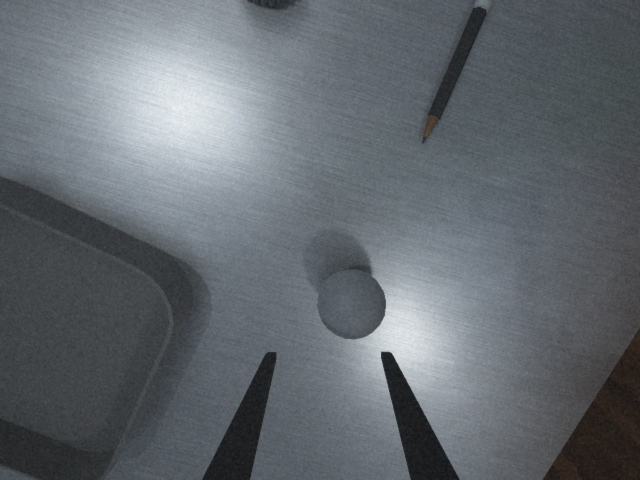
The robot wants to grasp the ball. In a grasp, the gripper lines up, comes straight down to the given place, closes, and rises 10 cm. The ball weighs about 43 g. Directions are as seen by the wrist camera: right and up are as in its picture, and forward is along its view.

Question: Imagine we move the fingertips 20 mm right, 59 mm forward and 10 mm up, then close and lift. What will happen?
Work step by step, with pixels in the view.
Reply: Open fingertips: (314, 310) and (391, 310)
Their height above the table: 31 mm
Way in: clear.
The fingers overlap it by 20 mm from their tips.
Width at the pads: 49 mm
Once gripped, the pads press on it about 10° from head-on.
Weight: about 43 g
Center of mass: (351, 303), 3 mm horizontally from the middle of where it's gripped
The pads can hold that.
Answer: It's held firmly, and lifts cleanly.
